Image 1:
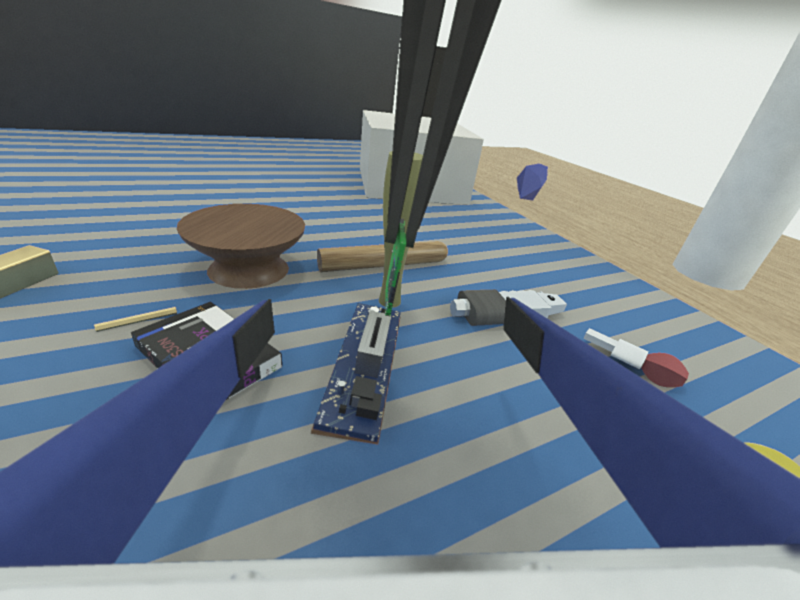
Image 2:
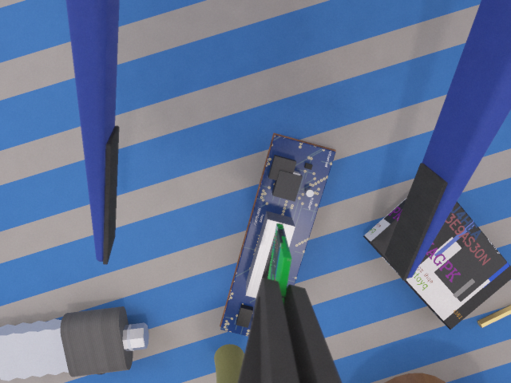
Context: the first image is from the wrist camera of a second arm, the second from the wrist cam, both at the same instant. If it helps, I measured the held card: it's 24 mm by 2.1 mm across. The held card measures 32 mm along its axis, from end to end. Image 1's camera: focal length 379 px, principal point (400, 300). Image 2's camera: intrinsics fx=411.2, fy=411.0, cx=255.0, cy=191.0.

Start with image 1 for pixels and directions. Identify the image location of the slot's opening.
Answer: (375, 331)
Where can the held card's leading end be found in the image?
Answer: (387, 299)
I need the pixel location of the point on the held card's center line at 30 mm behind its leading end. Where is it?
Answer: (401, 234)
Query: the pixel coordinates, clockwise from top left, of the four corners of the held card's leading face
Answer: (385, 284), (390, 285), (390, 316), (385, 316)
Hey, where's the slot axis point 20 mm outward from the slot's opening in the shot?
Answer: (382, 297)
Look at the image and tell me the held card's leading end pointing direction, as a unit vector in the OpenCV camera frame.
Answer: [-0.19, 0.83, 0.53]
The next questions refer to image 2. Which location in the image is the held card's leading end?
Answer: (274, 257)
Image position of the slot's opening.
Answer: (270, 261)
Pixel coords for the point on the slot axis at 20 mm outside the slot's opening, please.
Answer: (272, 282)
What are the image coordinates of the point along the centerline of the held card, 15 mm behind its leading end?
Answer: (276, 275)
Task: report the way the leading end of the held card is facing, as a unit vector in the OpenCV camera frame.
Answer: [0.00, -0.20, 0.98]
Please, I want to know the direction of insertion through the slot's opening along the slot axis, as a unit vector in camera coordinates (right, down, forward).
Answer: [0.00, -0.20, 0.98]
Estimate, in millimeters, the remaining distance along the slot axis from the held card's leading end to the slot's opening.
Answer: 26 mm
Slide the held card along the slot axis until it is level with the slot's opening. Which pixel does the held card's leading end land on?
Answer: (270, 234)
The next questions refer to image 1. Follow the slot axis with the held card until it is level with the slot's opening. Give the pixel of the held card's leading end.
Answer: (378, 347)
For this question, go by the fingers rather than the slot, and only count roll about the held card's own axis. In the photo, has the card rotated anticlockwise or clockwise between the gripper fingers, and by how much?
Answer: It has rotated 7.0° anticlockwise between the fingers.
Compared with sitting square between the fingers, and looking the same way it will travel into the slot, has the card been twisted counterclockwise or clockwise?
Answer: counterclockwise
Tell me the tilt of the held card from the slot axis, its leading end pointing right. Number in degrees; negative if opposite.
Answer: 0.0
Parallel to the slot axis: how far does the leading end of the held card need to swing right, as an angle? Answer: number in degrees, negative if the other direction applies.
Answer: 0.0
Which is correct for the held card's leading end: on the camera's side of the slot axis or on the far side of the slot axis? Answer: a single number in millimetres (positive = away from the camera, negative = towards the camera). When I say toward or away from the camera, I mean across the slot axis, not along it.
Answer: -11
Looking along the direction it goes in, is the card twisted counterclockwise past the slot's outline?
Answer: Yes.
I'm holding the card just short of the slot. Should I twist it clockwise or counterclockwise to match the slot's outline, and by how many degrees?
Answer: Clockwise, 7.0 degrees.
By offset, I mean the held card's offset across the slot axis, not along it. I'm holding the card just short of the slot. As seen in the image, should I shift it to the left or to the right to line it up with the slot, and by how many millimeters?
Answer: To the left, 2 mm
